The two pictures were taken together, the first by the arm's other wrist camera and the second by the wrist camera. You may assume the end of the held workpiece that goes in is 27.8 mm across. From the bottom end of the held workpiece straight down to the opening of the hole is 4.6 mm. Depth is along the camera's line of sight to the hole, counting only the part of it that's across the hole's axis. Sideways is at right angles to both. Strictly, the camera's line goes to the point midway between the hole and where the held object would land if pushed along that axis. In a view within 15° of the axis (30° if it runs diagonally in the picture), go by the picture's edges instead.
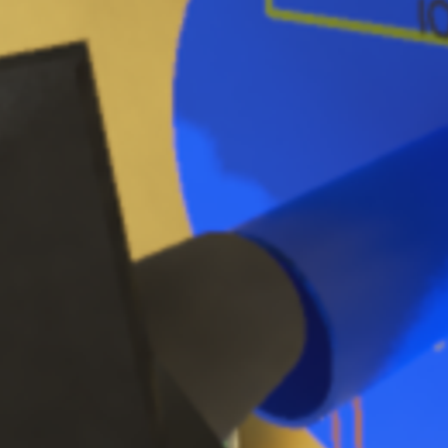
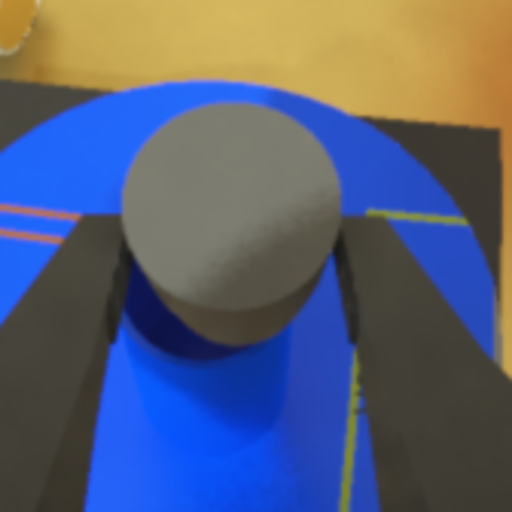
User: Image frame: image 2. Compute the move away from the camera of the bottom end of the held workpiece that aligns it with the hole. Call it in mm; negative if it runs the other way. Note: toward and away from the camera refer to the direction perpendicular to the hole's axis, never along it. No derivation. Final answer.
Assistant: 1
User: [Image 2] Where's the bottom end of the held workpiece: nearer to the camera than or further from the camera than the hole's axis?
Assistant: nearer
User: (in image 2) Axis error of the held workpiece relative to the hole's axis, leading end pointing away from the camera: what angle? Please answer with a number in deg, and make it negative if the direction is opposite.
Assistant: 10
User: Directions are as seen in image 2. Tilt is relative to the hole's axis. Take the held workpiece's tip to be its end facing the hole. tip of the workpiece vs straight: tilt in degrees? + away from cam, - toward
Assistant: +10°
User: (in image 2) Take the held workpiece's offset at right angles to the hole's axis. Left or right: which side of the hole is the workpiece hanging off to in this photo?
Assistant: right
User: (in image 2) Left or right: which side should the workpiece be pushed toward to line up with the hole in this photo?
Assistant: left
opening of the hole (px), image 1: [260, 332]
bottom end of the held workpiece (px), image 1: [235, 307]
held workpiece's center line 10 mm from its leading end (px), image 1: [192, 338]
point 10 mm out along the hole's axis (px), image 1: [211, 359]
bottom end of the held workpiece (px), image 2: [238, 276]
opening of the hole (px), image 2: [203, 283]
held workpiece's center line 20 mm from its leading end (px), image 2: [235, 242]
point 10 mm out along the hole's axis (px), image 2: [201, 257]
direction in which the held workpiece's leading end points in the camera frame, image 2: [0.02, 0.45, 0.89]
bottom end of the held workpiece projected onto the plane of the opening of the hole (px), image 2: [238, 287]
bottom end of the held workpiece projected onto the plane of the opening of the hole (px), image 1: [257, 295]
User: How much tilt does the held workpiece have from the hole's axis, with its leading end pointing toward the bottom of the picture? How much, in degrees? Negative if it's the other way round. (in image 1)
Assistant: -5
